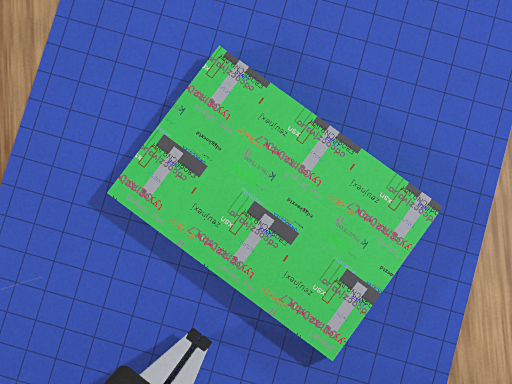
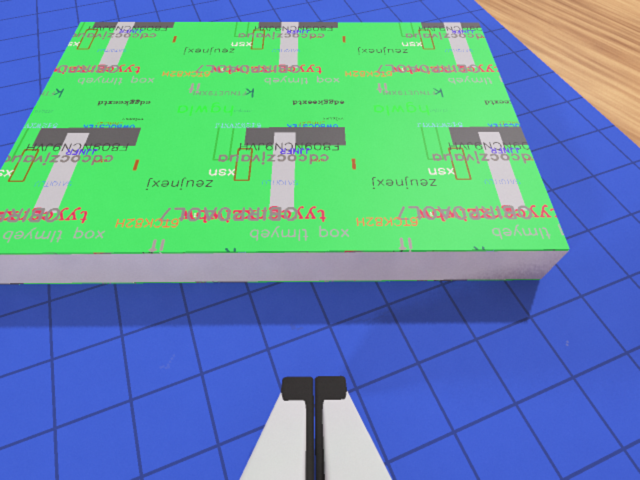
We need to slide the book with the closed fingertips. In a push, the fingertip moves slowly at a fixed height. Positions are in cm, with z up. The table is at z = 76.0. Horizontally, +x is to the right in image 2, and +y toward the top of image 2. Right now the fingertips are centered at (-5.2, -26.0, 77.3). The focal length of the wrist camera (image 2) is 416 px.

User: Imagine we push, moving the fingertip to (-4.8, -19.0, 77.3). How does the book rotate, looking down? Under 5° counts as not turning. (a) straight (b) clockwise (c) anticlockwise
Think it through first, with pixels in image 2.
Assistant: The push goes from (314, 401) to (328, 194).
In image 2, it goes mostly up.
The center of mass is at (277, 132). Projected to the push's height, it's at (276, 127).
The push's line passes right of the center of mass.
Pushing up, right of the center of mass, turns it counterclockwise.
Answer: c

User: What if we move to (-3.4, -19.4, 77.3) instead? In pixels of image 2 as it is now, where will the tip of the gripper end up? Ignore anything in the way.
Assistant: (365, 205)

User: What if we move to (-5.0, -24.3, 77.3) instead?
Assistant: (322, 336)
